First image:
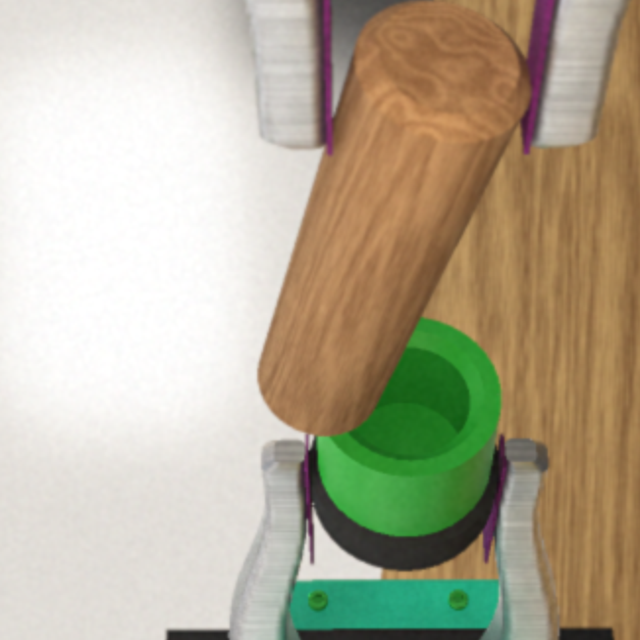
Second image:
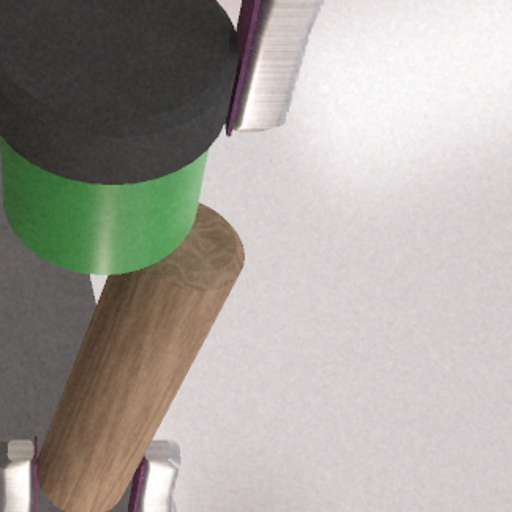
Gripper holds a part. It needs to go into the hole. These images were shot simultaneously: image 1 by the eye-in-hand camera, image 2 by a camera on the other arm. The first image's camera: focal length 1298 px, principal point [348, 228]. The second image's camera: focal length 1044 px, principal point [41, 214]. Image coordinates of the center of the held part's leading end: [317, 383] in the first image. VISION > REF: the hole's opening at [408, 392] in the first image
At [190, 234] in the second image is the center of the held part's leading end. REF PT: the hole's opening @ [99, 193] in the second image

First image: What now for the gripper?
Tilt the part's tail end 11 deg left and 5 deg away from the camera, pivoting on its tip. Move the part 14 mm right and 3 mm away from the camera. Then push it straight in.
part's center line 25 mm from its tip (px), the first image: [349, 303]
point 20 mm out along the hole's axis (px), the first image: [413, 321]
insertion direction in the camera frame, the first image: [0.00, 0.62, 0.78]
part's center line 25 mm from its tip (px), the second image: [146, 329]
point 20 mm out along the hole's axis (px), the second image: [94, 269]
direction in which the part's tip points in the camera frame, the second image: [0.19, -0.67, -0.72]
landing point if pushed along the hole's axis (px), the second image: [195, 206]
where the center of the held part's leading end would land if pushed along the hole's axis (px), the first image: [318, 406]
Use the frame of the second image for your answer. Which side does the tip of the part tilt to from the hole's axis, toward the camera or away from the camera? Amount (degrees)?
away, 7 deg
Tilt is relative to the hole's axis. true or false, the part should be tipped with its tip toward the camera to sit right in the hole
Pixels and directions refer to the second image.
true
